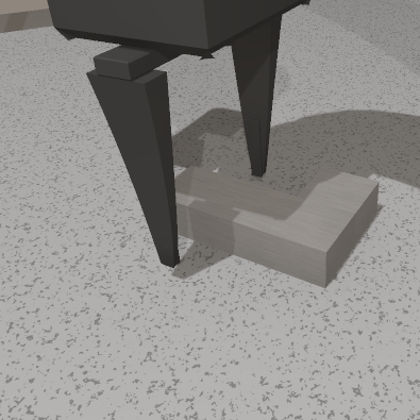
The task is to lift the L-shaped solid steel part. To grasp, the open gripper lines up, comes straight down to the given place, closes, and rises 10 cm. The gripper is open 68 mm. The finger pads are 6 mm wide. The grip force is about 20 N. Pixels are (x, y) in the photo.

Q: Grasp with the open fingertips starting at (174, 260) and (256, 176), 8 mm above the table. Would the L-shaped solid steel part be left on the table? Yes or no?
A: No
